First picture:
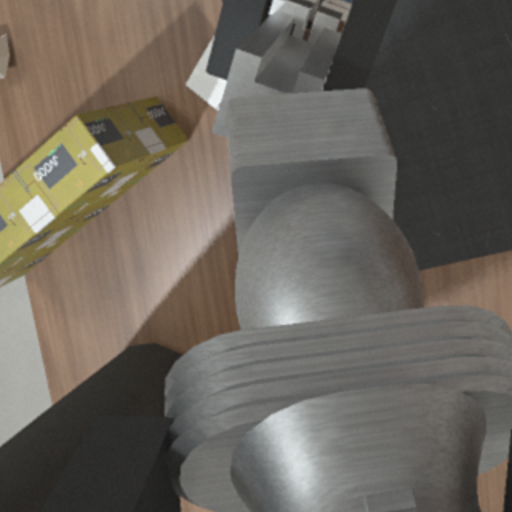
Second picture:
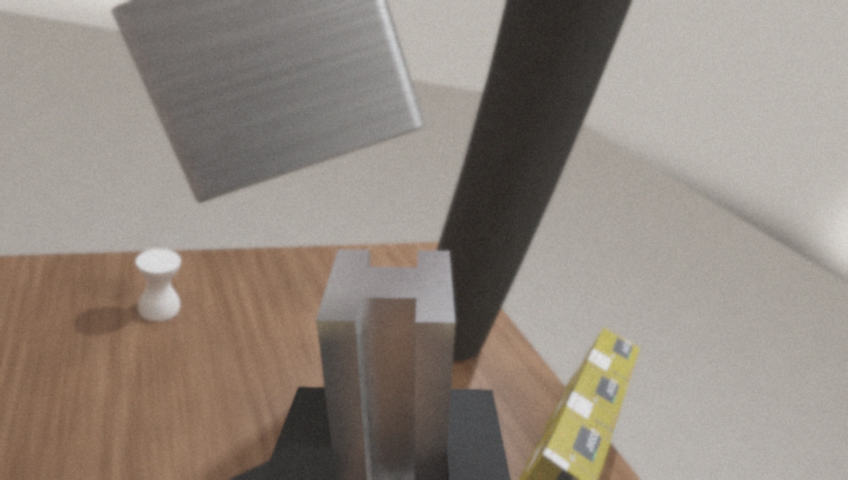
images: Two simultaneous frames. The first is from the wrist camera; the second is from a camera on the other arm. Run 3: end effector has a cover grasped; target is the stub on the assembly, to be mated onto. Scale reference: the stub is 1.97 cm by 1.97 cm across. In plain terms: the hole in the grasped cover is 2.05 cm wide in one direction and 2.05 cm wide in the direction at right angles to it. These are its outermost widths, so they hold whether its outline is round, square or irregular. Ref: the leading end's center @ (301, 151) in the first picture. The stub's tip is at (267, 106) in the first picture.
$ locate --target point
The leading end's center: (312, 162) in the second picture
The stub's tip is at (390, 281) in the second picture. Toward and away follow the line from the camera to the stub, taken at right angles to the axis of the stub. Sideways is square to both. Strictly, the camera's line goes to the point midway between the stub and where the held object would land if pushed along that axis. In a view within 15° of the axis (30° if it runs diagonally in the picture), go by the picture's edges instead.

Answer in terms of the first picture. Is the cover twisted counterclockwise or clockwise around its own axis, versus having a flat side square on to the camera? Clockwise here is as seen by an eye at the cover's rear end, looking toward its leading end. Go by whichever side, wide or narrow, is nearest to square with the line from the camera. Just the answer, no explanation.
Clockwise
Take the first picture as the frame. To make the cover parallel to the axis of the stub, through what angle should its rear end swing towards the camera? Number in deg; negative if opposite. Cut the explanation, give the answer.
13
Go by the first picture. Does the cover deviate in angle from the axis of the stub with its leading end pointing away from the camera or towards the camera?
Towards
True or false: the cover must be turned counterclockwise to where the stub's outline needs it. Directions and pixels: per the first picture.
False
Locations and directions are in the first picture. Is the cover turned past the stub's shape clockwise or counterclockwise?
counterclockwise
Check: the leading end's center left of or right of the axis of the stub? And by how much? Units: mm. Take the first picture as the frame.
Right, 10 mm
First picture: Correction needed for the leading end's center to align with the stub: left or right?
Left
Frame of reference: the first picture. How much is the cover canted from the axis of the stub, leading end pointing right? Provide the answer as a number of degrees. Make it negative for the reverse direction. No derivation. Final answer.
-20
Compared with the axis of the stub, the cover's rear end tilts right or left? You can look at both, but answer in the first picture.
Right
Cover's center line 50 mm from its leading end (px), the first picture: (343, 362)
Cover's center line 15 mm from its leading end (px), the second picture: (271, 52)
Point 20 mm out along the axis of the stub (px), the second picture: (386, 162)
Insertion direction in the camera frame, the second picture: [-0.01, 0.87, 0.50]
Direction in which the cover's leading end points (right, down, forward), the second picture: [0.30, 0.92, 0.25]
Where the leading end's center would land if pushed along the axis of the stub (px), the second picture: (325, 280)
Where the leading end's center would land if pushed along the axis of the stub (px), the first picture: (312, 122)
